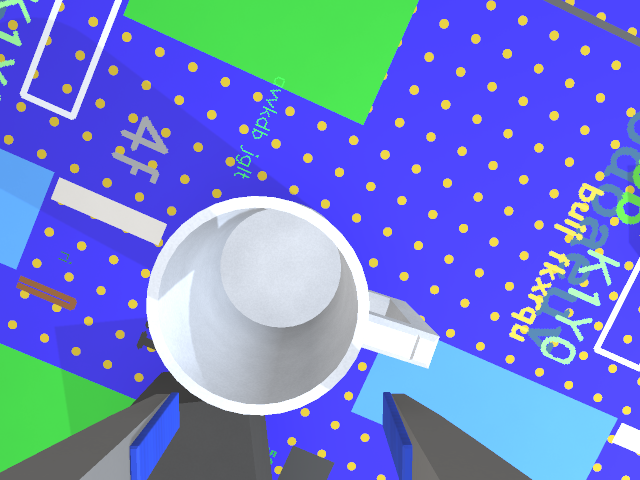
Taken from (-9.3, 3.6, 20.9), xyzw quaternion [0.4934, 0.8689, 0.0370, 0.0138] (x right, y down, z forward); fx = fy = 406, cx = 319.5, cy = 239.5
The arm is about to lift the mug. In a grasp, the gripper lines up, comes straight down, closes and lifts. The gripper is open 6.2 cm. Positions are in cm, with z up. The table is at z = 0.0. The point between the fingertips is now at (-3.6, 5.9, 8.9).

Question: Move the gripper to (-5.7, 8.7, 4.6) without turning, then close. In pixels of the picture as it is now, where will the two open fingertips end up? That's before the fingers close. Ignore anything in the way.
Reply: (301, 347) and (451, 347)

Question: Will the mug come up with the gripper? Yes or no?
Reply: No
